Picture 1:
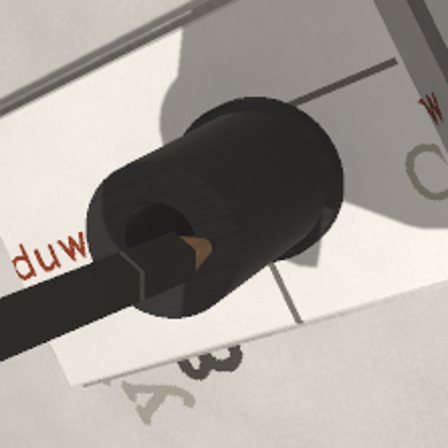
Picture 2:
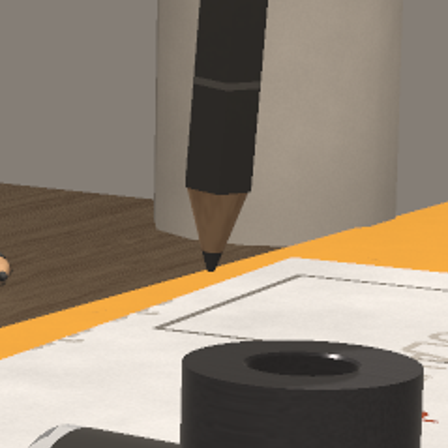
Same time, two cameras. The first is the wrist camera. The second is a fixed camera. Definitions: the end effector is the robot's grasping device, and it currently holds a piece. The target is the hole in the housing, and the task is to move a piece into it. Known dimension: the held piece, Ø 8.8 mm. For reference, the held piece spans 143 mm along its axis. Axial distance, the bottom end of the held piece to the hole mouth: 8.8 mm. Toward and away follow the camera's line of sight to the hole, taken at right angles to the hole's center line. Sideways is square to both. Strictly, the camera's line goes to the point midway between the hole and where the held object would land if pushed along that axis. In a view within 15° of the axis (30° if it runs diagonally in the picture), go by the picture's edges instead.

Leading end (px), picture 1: [214, 242]
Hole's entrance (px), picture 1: [158, 240]
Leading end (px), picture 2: [210, 270]
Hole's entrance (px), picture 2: [302, 363]
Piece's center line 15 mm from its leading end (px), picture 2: [221, 148]
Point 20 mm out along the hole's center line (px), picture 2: [308, 190]
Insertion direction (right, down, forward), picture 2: [-0.02, 0.99, 0.16]
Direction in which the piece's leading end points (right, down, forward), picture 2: [-0.07, 0.95, 0.31]
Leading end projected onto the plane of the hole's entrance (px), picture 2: [208, 344]
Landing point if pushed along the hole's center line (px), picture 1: [238, 226]

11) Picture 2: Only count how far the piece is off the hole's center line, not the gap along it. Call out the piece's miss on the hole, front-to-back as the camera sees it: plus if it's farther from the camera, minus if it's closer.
+9.2 mm

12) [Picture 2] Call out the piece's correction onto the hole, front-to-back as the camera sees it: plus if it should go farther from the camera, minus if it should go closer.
-9.2 mm

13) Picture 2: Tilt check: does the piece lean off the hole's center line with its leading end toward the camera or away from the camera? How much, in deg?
9° away

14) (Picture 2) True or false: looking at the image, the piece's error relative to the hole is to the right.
False

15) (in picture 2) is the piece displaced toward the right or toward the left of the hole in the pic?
toward the left

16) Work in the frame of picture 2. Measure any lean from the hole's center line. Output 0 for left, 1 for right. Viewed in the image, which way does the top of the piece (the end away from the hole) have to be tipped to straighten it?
0

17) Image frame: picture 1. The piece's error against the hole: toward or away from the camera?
Toward

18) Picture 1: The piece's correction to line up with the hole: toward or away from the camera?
Away
